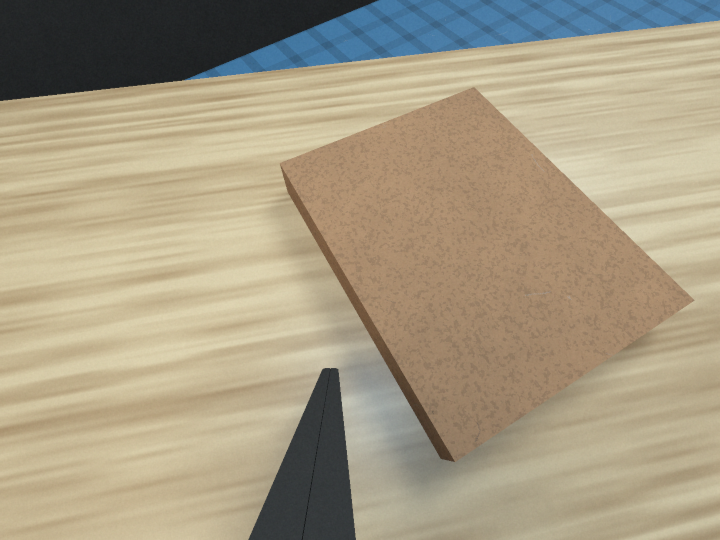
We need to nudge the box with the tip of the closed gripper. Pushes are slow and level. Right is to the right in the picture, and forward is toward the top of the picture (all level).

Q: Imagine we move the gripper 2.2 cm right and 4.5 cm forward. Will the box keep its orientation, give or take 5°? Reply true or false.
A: false
